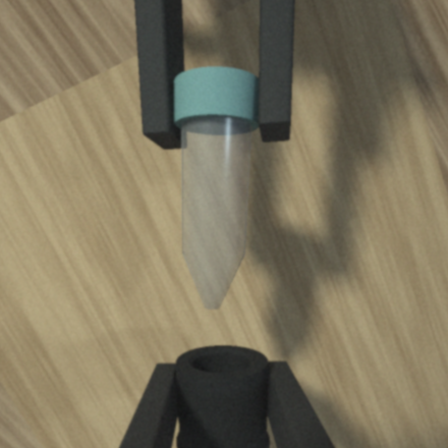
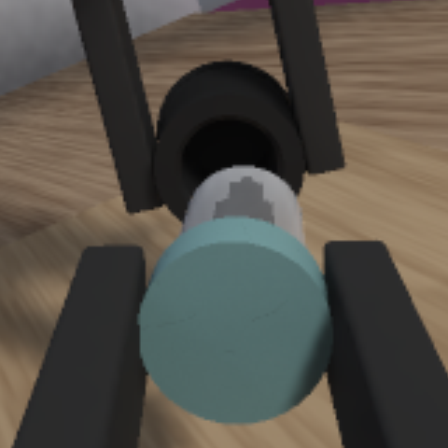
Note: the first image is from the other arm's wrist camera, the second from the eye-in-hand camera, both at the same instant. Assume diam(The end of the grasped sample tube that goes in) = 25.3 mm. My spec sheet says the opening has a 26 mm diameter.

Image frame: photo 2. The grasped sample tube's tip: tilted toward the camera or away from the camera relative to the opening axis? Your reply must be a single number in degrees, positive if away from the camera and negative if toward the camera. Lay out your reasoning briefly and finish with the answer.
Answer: Tip at [246, 194]
50 mm back along its center line: [240, 265]
If it were straight, that would be at [255, 279]
The difference has a component of 14.6 px toward the camera
At about 4.92 px/mm, that's 14.6 / 4.92 = 3.0 mm
Its tail end leans asin(3.0 / 50) = 3° that way, so its tip points away from the camera
Answer: +3
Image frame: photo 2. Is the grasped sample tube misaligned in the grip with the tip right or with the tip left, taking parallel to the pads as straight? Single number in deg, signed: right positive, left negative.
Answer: +3
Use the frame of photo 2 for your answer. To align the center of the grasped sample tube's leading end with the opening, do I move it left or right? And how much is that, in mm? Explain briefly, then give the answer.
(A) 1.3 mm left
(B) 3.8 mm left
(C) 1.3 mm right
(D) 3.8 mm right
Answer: Tip at [246, 194], opening at [229, 168]
Gap along the axis ≈ 23.3 mm
Pushed straight in, it lands at [243, 166]
Its miss has a component of 14.2 px right
Scale that way ≈ 3.76 px/mm
Offset = 14.2 / 3.76 = 3.8 mm
Answer: B
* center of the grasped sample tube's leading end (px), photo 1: [212, 307]
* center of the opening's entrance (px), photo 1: [221, 359]
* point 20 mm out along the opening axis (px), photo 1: [221, 315]
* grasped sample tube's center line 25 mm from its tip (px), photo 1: [213, 247]
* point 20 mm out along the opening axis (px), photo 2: [230, 191]
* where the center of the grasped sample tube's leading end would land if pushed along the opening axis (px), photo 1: [213, 359]
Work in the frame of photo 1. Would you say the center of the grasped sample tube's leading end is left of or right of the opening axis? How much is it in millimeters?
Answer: 3.8 mm left
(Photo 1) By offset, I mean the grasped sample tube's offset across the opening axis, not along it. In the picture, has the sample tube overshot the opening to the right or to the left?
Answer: It has overshot to the left.
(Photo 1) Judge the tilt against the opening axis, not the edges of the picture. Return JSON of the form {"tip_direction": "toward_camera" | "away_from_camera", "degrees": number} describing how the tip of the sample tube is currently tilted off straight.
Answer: {"tip_direction": "away_from_camera", "degrees": 4}
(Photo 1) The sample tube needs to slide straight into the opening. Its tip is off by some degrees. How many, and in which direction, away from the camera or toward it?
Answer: 4 degrees, away from the camera.
